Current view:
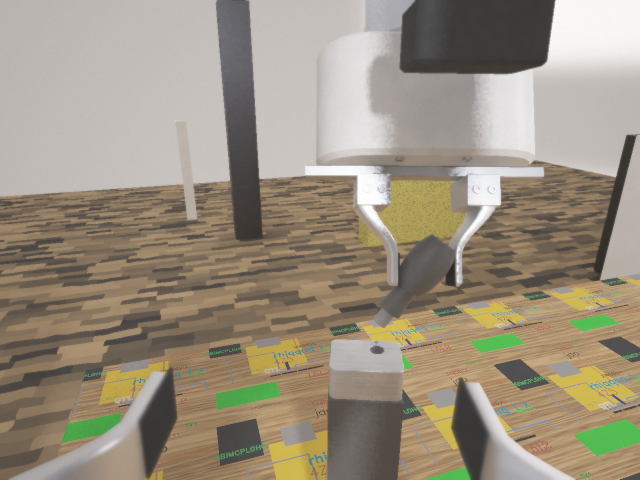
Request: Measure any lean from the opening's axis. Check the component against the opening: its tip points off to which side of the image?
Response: Left
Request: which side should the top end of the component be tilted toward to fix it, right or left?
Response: left
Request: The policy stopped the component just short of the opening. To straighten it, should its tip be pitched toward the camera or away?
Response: Its tip should be pitched away from the camera.
